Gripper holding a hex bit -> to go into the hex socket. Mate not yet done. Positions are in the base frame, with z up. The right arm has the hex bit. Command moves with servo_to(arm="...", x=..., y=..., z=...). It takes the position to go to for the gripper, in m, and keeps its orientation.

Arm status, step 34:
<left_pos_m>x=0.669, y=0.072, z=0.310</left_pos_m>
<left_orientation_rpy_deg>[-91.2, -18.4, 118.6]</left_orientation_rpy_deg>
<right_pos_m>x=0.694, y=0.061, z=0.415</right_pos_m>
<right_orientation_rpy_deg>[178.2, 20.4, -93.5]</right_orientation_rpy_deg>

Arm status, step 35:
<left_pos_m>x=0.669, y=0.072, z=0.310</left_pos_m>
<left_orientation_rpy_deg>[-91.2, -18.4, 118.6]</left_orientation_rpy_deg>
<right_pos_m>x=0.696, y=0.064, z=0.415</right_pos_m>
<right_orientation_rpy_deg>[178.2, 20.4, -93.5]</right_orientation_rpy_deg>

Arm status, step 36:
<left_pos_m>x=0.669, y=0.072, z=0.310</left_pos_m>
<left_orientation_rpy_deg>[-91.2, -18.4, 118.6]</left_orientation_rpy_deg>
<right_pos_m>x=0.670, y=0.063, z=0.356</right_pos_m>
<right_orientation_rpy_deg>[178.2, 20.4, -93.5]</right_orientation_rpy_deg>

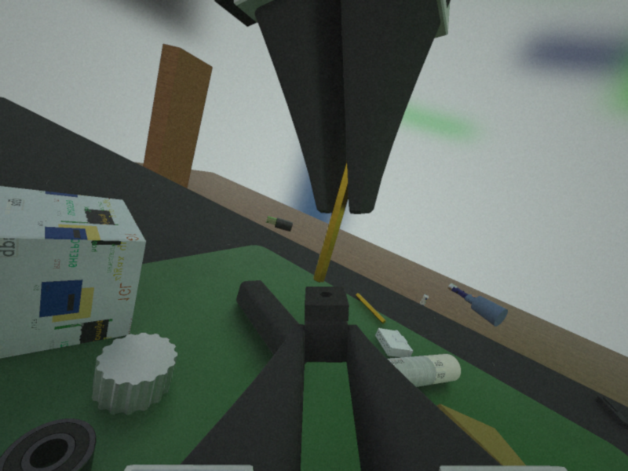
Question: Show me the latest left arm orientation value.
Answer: [-91.2, -18.4, 118.6]
